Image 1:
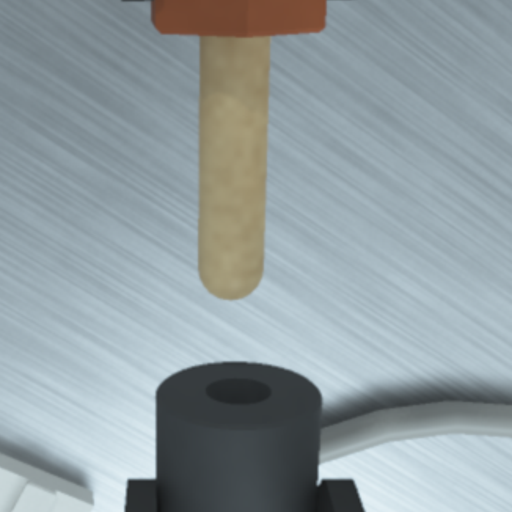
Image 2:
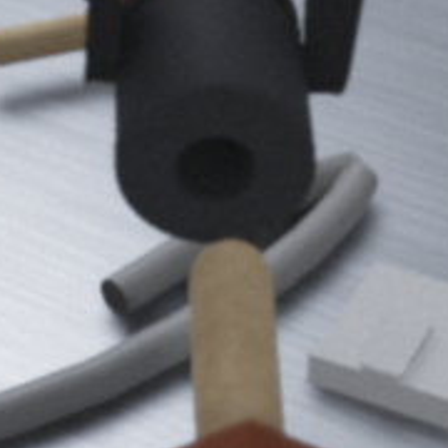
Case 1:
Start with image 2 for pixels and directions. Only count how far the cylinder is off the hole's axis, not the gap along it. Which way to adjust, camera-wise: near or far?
Near.
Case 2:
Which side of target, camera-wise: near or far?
Far.
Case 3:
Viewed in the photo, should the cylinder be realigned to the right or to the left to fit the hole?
Left
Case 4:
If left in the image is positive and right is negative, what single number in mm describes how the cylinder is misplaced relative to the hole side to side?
-1 mm
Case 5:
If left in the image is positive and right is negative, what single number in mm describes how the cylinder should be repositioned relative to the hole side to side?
+1 mm
